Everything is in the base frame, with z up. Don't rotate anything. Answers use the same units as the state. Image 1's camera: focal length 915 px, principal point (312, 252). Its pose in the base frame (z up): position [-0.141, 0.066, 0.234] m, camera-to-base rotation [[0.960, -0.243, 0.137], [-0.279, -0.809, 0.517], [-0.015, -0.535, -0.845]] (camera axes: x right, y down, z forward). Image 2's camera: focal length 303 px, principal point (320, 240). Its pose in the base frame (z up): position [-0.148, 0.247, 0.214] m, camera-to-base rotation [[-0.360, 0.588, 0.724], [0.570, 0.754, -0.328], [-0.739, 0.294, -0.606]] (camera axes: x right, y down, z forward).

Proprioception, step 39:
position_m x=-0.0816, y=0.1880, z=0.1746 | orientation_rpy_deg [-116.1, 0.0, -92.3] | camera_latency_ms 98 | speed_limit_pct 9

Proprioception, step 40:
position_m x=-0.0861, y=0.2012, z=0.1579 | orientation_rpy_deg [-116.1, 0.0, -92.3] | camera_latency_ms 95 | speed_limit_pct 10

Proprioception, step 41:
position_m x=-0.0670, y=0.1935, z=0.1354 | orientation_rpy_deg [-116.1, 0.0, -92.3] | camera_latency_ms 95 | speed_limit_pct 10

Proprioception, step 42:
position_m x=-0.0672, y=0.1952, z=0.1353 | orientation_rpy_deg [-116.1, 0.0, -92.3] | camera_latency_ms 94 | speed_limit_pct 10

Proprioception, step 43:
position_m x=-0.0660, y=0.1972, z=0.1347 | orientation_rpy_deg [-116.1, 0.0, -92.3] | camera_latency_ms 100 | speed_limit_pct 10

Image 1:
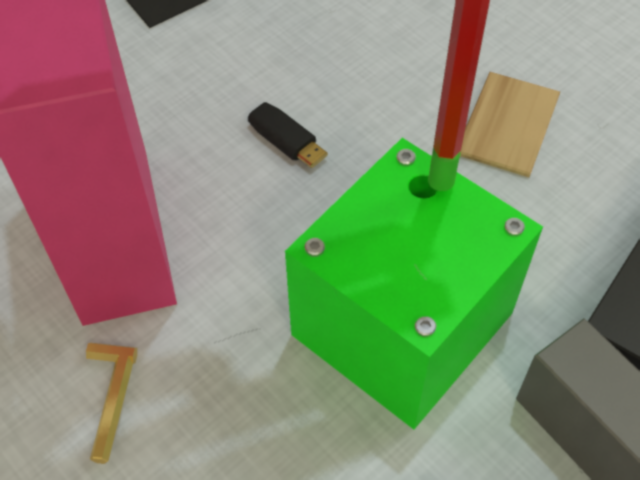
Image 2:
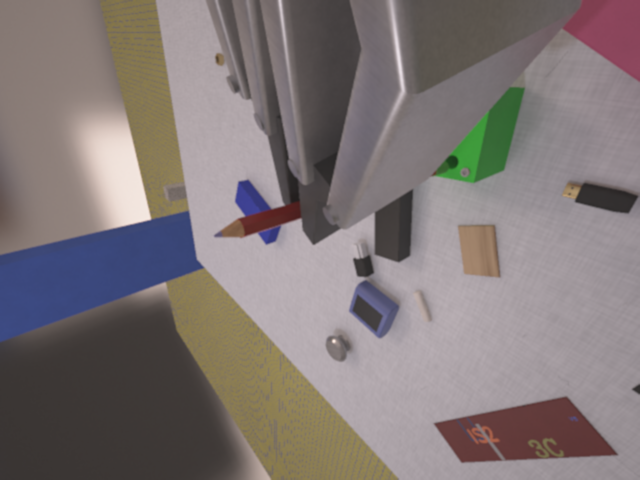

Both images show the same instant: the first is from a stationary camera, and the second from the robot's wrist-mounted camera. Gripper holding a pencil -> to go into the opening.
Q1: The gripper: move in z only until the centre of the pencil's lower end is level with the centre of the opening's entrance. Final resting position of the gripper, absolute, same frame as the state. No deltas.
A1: x=-0.0660, y=0.1972, z=0.1331
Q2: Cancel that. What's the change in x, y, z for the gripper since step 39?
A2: x=0.0156, y=0.0092, z=-0.0399
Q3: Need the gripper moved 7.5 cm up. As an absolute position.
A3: x=-0.0660, y=0.1972, z=0.2097
